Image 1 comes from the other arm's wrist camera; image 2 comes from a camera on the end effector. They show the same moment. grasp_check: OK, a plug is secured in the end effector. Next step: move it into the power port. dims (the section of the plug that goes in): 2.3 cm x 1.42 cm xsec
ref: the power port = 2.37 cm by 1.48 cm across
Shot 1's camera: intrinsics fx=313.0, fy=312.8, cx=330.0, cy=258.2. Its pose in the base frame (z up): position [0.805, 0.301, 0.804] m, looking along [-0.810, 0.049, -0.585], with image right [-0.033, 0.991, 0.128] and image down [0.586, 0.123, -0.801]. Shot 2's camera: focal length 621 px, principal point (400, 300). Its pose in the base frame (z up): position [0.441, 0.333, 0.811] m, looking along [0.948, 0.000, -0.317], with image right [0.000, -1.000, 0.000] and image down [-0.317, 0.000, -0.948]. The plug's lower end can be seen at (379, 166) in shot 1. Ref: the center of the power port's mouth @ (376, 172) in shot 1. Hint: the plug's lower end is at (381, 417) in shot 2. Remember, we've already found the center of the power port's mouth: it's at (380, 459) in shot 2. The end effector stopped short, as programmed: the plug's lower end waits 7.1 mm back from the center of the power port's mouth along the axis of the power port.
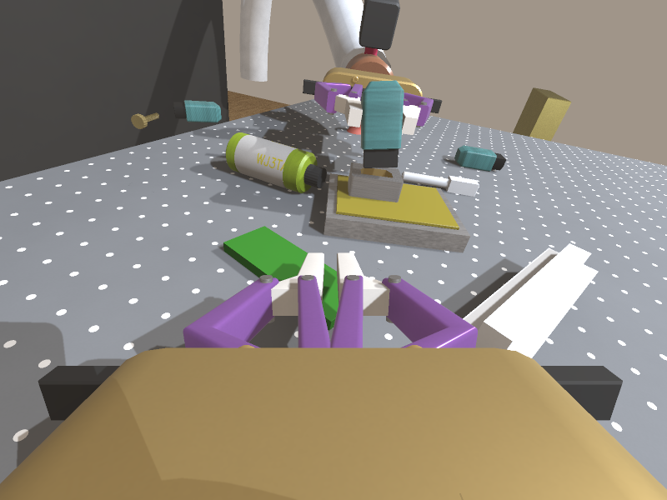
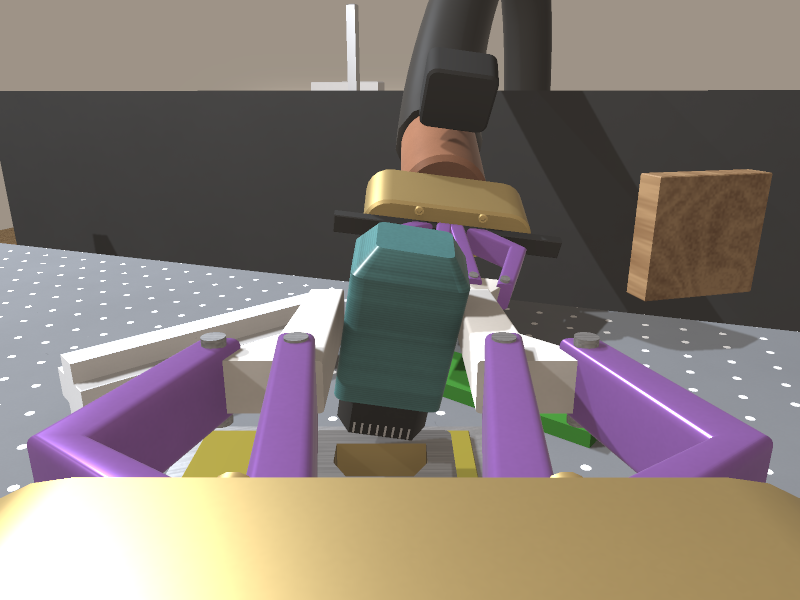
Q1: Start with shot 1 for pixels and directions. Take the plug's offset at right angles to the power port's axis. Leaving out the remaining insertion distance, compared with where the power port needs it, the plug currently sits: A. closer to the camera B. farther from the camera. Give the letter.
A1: A

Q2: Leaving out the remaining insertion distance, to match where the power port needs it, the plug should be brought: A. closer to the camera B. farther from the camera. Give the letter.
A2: B

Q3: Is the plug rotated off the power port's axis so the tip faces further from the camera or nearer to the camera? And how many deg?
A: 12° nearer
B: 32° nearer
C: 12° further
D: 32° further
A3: A

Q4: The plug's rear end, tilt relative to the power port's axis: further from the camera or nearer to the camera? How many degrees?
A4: 12° further

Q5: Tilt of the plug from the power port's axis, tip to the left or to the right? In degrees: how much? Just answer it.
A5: 11° right

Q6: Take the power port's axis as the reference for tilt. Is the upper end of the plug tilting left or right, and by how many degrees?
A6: Left, 11 degrees

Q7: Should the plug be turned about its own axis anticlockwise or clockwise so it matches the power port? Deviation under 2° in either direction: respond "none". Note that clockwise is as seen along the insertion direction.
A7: none
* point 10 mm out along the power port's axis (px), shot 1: (379, 158)
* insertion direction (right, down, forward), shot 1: [-0.13, 0.80, 0.58]
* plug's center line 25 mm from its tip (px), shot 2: (395, 341)
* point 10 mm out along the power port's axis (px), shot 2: (380, 424)
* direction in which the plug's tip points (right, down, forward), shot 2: [-0.16, 0.84, 0.52]
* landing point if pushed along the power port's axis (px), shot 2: (381, 441)
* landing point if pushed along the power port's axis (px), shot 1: (377, 176)

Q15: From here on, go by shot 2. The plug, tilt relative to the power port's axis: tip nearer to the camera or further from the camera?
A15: further

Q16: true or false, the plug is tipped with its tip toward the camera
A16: false
